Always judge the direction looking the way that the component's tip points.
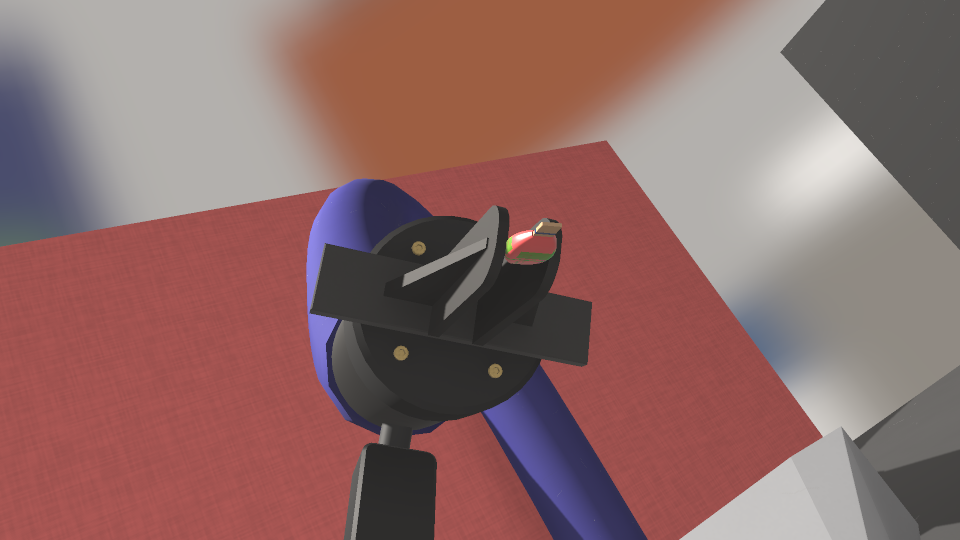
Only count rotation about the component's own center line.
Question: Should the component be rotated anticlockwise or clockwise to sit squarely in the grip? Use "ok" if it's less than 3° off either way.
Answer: anticlockwise
